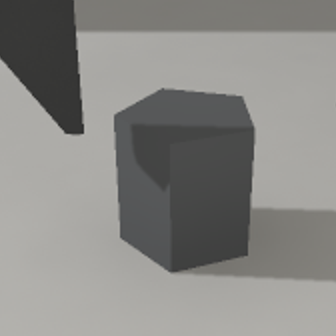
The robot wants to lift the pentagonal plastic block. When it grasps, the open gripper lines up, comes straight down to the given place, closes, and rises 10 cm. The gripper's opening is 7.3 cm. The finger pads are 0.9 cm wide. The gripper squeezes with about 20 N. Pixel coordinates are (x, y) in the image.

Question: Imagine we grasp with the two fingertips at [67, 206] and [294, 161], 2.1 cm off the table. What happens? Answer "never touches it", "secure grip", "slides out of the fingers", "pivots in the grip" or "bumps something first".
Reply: secure grip
